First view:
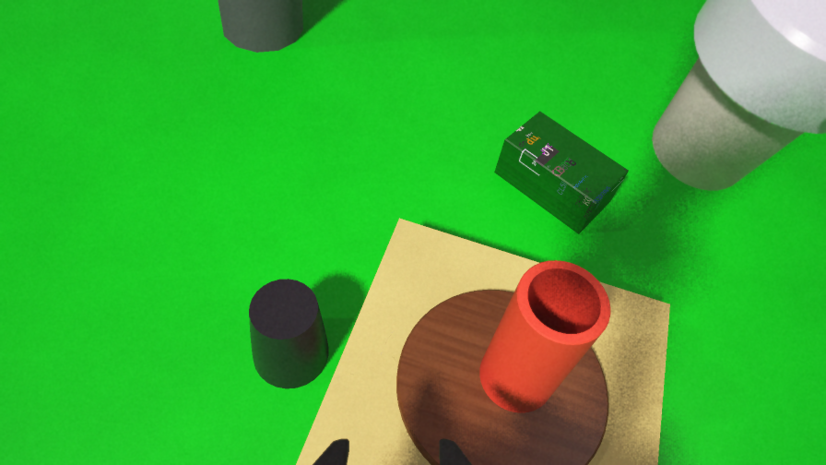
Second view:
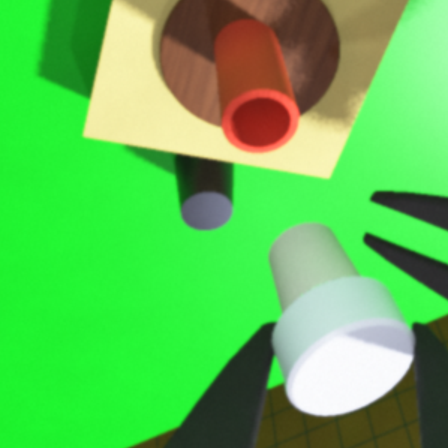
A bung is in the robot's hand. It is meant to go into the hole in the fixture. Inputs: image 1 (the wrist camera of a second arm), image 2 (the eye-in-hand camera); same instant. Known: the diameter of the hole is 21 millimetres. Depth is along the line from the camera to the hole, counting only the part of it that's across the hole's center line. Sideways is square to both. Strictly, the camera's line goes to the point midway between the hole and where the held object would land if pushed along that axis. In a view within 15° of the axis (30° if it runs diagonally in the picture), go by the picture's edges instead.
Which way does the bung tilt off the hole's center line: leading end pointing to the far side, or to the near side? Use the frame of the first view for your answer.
far side
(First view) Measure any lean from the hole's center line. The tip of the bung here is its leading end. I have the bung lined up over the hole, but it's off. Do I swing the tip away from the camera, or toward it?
Toward the camera.
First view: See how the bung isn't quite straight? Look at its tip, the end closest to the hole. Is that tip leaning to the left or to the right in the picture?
Left
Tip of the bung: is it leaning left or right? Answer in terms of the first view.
Left.
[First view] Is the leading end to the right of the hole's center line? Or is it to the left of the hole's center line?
right
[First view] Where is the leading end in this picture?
[698, 149]
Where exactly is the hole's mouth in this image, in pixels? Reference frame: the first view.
[564, 300]
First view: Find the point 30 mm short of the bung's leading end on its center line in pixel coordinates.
[808, 30]
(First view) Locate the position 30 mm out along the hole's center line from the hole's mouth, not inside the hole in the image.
[601, 241]
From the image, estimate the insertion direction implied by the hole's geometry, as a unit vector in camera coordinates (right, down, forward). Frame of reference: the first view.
[-0.10, 0.56, 0.82]
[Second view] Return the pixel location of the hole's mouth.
[261, 122]
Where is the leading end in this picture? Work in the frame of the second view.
[302, 249]
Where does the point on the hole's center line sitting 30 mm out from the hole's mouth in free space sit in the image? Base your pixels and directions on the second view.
[271, 176]
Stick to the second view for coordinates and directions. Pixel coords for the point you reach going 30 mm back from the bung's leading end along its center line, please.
[342, 342]
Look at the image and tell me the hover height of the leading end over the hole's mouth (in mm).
67.3 mm
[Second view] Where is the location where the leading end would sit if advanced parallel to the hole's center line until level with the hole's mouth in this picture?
[271, 110]
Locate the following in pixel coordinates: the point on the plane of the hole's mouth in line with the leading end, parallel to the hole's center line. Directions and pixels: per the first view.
[583, 312]
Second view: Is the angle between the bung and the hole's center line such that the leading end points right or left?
left
